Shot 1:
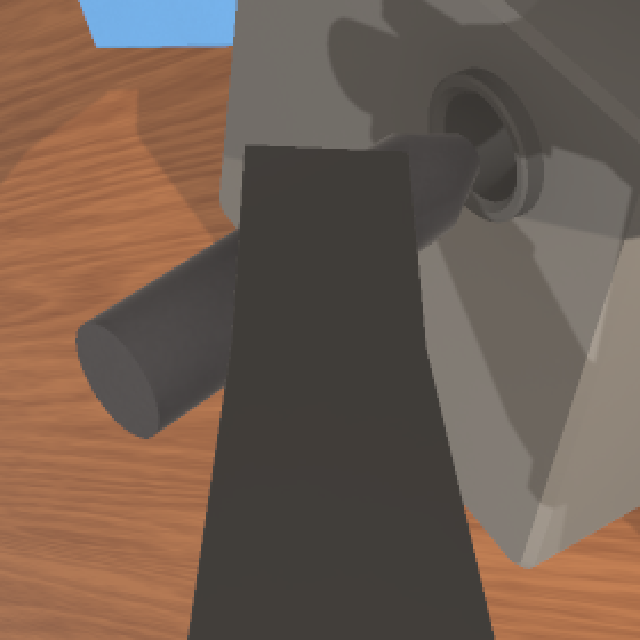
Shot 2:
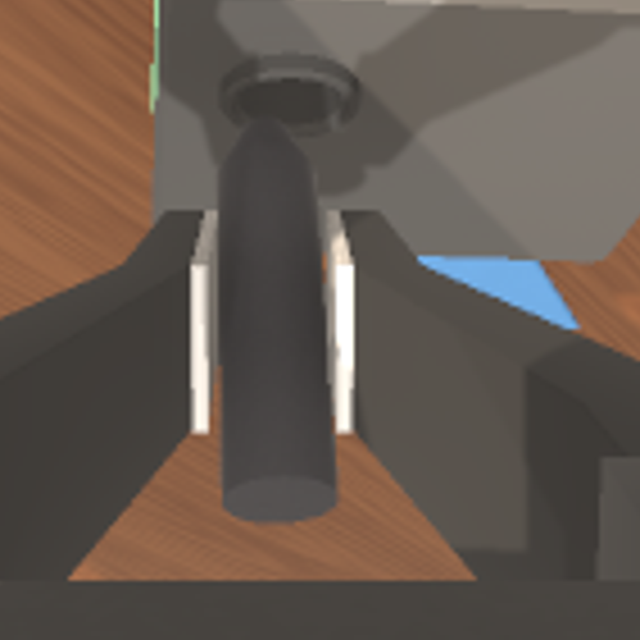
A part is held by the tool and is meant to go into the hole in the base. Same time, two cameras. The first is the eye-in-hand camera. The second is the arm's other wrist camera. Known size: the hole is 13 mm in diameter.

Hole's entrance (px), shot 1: [473, 149]
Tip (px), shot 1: [461, 155]
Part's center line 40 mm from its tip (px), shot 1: [178, 340]
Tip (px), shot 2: [264, 129]
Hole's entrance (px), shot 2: [290, 107]
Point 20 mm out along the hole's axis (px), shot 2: [291, 258]
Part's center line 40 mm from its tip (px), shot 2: [277, 434]
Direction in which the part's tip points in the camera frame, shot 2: [-0.04, -0.82, 0.58]
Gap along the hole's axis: 0.0047 m
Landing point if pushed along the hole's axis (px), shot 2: [264, 95]
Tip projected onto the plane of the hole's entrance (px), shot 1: [495, 141]
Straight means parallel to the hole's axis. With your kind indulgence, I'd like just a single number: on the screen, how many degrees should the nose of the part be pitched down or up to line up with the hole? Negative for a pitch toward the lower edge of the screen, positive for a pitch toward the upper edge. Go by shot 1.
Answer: -9°
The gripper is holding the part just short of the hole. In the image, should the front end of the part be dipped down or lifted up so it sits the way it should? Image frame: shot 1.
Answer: down
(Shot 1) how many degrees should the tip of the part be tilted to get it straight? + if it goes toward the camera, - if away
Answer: +6°
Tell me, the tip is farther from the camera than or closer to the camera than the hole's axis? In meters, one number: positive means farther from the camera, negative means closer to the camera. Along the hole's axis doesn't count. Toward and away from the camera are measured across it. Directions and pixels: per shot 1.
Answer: -0.0045
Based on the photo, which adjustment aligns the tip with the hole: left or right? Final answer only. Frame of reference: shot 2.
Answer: Right
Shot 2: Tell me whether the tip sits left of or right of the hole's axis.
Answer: Left
